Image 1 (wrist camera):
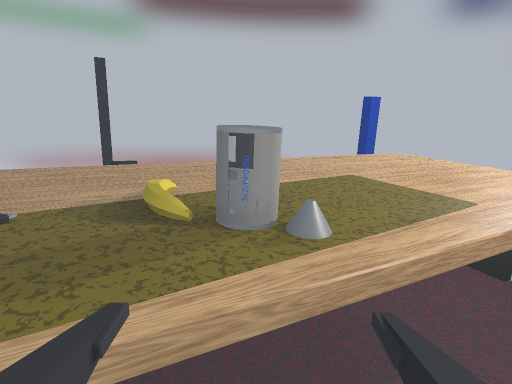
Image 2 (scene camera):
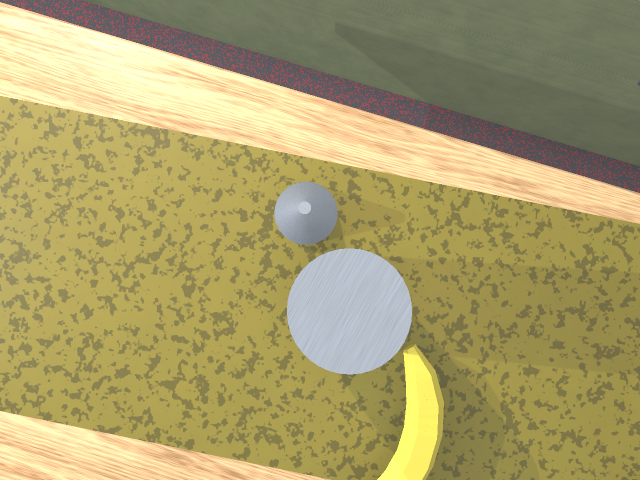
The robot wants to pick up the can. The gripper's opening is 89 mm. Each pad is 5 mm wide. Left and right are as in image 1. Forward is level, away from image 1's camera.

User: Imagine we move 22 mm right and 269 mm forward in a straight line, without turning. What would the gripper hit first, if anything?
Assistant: The can
